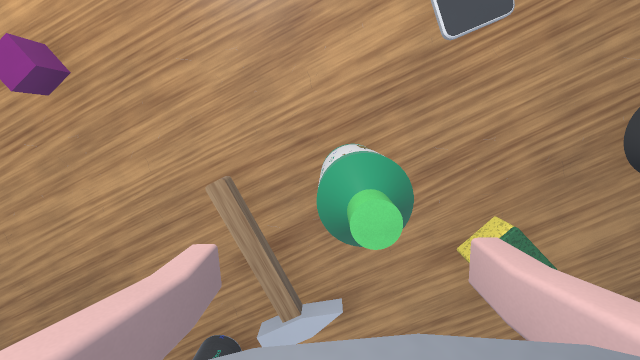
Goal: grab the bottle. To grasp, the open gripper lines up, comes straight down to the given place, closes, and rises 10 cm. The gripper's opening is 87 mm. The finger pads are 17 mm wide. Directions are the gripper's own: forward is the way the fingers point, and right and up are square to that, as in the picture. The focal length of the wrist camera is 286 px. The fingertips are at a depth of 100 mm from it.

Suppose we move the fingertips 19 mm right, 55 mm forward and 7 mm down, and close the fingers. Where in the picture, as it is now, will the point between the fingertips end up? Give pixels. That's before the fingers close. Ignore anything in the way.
(374, 228)

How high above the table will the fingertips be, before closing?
160 mm

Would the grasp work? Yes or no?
Yes

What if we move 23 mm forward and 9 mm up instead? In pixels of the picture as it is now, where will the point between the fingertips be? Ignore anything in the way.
(339, 218)

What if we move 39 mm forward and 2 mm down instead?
(339, 230)

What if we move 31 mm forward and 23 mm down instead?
(340, 280)

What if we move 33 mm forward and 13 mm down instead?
(340, 257)

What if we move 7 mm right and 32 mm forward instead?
(355, 231)

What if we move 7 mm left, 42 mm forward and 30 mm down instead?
(327, 281)

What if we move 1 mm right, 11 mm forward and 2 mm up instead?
(344, 246)
